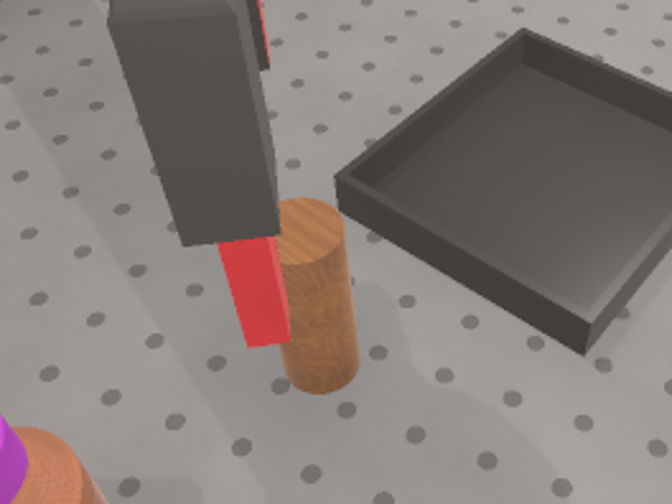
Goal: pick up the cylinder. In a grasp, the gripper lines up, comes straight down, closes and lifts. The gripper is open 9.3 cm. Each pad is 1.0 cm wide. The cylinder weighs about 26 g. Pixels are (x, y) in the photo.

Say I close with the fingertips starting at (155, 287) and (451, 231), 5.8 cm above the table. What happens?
It's held firmly, and lifts cleanly.
